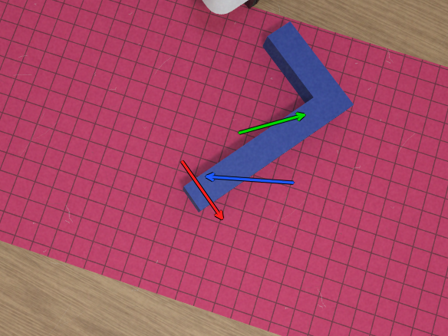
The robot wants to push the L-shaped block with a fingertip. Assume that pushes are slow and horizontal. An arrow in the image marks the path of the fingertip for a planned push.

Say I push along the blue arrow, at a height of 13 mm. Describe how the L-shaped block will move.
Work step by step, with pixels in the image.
The push goes from [292, 182] to [207, 176].
In the image, it goes mostly left.
The center of mass is at [276, 122].
The push's line passes below the center of mass.
Pushing left, below the center of mass, turns it clockwise.
Answer: It slides, and turns clockwise by about 15° (seen from above).
